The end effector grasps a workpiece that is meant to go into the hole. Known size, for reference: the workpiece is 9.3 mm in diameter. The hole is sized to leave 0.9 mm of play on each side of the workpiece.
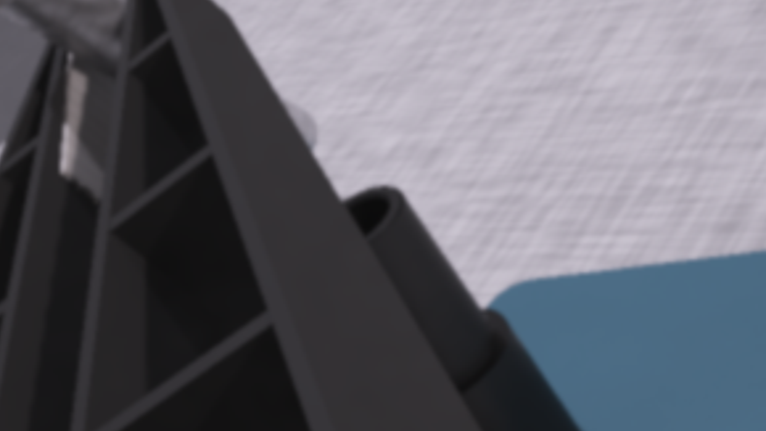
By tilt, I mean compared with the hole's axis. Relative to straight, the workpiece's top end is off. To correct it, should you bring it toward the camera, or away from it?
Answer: away
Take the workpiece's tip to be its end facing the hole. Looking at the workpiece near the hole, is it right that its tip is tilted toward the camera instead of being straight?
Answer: No
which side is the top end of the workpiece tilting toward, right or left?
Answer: left
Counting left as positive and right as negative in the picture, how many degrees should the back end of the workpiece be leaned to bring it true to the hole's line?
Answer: -17°
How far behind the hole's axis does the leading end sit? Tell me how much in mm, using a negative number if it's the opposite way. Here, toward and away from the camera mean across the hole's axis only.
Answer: 5.7
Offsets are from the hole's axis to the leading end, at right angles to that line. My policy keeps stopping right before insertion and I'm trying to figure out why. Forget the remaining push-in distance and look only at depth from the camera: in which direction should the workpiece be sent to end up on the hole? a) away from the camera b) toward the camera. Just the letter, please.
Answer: b
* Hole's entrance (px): (352, 221)
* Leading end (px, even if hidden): (295, 144)
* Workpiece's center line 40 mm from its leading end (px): (96, 24)
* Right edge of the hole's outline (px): (386, 198)
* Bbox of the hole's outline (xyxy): [318, 194, 387, 249]
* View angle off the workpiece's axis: 45 degrees
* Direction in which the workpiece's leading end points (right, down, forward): [0.66, 0.44, 0.60]
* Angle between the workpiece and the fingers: 72 degrees
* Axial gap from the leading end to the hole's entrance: 11.6 mm
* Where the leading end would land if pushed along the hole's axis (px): (339, 208)
